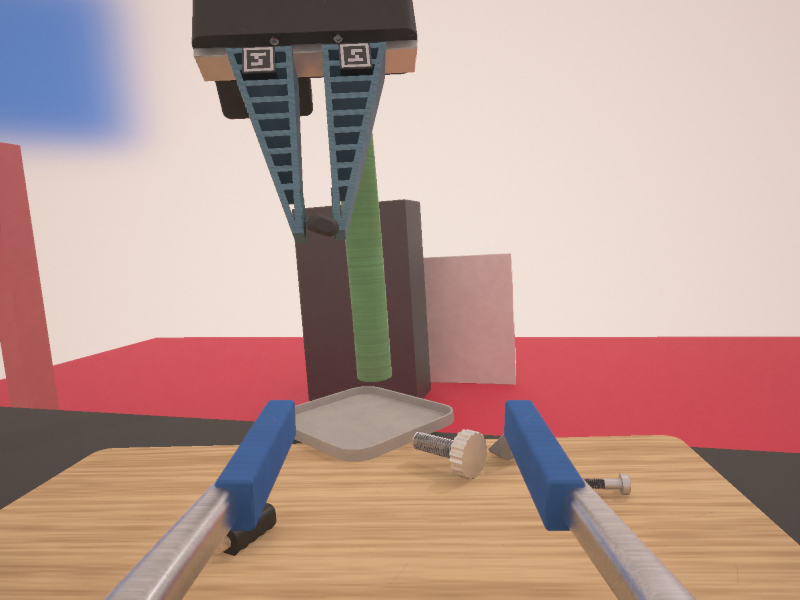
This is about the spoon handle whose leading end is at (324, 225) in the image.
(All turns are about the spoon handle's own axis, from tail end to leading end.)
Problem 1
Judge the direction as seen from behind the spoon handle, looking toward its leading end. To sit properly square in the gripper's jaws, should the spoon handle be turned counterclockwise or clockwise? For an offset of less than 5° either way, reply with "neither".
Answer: clockwise
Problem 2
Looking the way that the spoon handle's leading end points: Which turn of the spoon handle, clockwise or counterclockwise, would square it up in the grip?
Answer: clockwise
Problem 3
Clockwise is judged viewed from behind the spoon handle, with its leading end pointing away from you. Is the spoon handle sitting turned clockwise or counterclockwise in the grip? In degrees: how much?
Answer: counterclockwise, 23°
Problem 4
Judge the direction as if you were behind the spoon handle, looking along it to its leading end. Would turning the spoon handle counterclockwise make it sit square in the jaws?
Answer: no
